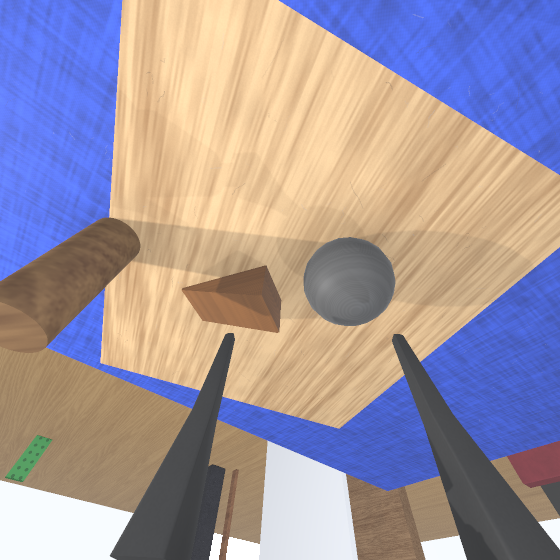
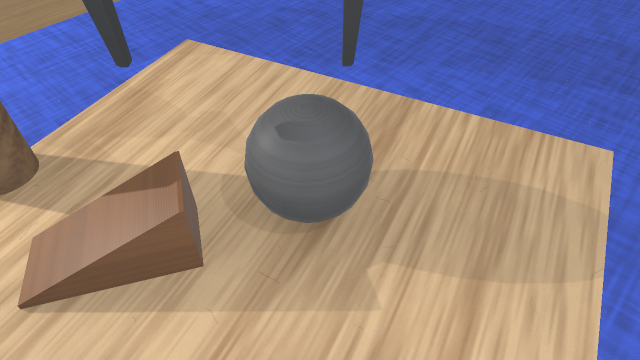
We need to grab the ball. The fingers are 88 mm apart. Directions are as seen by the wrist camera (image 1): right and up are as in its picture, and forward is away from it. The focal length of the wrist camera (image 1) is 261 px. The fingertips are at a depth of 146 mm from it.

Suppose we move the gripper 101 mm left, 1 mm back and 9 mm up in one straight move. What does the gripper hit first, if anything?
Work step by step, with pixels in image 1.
Path of the gripper's tip: (312, 336) to (130, 320)
Height above the table: 85 mm to 85 mm
After 88 mm, a finger hits the cylinder at (46, 337).
Answer: The cylinder
